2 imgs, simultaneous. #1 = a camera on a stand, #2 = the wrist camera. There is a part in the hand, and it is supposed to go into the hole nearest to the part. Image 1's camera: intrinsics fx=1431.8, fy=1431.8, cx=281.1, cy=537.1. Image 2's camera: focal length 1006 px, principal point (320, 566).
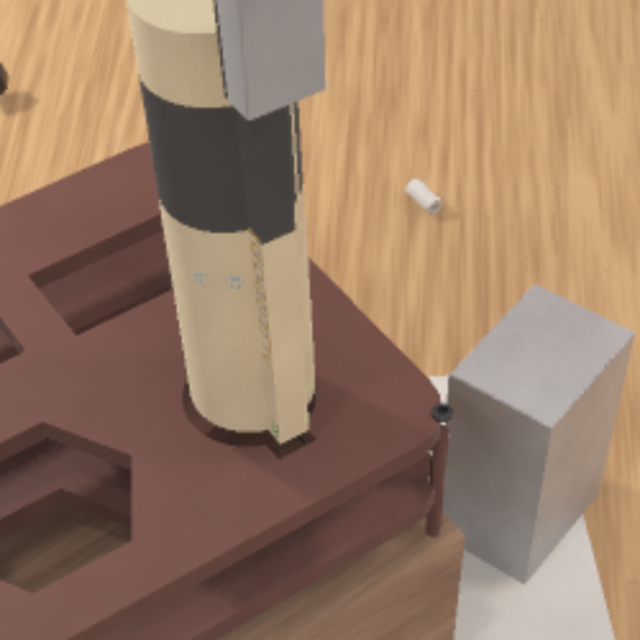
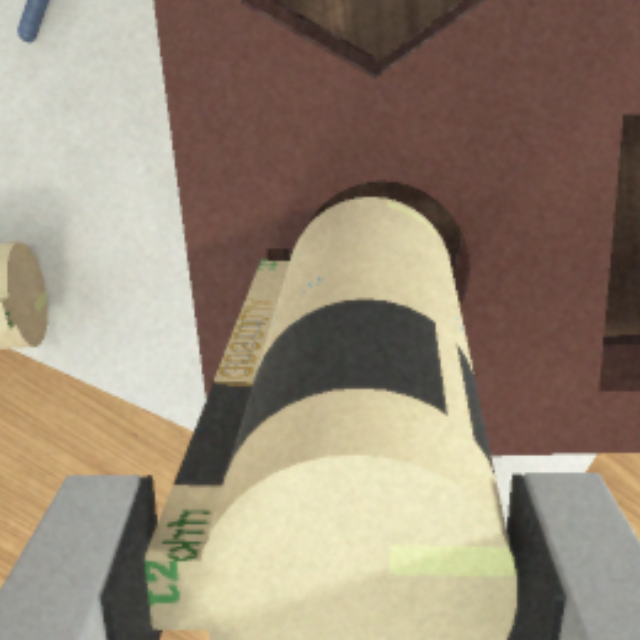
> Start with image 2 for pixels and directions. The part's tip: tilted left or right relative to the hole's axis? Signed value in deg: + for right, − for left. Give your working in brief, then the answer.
Tip at (369, 282)
50 mm back along its center line: (366, 356)
If it were straight, that would be at (360, 359)
The difference has a component of 5.2 px right
At about 5.28 px/mm, that's 5.2 / 5.28 = 1.0 mm
Its rear end leans asin(1.0 / 50) = 1° that way, so its tip points left
=> -1

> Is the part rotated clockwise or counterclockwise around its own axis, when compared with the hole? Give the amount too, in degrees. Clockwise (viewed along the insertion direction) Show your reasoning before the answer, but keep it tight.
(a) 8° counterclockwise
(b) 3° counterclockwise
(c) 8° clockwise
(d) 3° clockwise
Across its tip, its midline runs from (274, 281) to (464, 282)
Matched to the hole, that would run from (275, 286) to (465, 277)
So it's rolled about 3° clockwise
=> d

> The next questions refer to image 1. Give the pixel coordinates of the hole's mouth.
(249, 394)

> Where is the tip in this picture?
(252, 384)

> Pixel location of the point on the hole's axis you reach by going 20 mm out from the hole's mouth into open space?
(245, 349)

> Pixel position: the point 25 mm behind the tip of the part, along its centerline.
(246, 325)

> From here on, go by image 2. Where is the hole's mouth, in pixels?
(381, 273)

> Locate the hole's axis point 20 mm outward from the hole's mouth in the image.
(378, 299)

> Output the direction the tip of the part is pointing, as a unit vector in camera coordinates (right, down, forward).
[0.05, -0.52, 0.85]

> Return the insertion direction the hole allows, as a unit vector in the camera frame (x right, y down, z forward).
[0.07, -0.53, 0.84]

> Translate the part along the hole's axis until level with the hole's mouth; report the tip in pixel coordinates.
(370, 273)

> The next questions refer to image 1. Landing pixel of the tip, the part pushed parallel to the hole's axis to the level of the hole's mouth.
(253, 399)

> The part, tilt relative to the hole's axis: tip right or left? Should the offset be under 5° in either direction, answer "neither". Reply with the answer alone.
neither

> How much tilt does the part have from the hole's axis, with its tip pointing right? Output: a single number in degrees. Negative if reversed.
1
